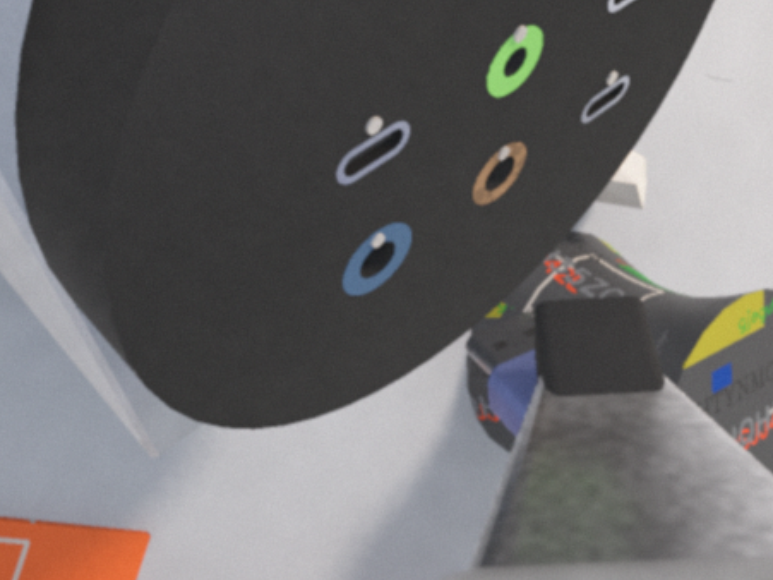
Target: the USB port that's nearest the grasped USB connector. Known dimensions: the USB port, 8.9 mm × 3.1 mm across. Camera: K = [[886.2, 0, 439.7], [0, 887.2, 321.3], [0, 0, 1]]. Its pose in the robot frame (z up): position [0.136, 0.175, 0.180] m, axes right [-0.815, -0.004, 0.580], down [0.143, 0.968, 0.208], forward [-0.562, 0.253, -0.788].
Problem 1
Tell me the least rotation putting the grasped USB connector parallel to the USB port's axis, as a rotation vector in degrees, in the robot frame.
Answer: [-14, -18, 7]

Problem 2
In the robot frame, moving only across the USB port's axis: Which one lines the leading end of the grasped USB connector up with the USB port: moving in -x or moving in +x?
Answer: -x

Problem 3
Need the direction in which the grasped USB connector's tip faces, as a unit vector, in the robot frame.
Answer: [-0.07, -0.30, -0.95]

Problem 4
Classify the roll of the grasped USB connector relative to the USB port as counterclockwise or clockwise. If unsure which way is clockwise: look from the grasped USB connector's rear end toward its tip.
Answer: Clockwise

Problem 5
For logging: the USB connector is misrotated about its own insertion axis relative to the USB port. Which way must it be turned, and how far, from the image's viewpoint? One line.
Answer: counterclockwise 6 degrees

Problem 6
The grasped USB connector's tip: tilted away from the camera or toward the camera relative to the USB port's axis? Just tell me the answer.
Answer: Away

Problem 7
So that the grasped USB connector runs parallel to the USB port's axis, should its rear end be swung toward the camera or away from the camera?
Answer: Away

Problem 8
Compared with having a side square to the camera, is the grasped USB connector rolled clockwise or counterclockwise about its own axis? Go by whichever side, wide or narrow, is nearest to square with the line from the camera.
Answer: Clockwise

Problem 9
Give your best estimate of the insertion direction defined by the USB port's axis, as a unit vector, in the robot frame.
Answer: [0.26, -0.51, -0.82]

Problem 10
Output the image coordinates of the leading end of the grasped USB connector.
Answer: (498, 331)

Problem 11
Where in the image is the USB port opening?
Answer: (373, 152)

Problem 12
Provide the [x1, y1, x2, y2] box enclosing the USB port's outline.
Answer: [343, 128, 402, 176]

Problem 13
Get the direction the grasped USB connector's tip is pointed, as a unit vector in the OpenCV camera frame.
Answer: [-0.49, -0.50, 0.71]

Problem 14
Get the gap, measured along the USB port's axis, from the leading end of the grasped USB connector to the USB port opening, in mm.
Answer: 25.1

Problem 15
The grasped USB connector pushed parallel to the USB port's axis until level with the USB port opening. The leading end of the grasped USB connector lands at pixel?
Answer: (341, 190)

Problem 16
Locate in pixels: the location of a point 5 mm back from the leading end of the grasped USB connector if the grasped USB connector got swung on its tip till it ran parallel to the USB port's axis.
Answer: (533, 363)

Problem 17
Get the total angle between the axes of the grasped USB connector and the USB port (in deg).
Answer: 24
